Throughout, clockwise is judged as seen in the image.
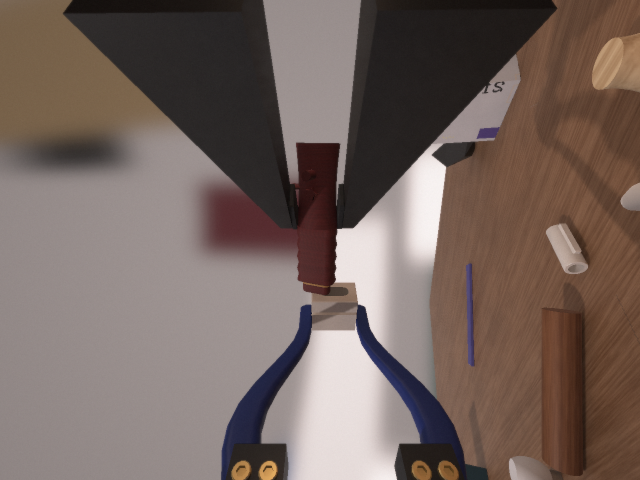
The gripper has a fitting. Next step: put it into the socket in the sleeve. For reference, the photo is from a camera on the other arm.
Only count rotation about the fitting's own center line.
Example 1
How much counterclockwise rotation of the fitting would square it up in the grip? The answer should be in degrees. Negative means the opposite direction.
19.5
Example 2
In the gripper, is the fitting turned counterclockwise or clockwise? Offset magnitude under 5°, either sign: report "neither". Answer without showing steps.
Clockwise
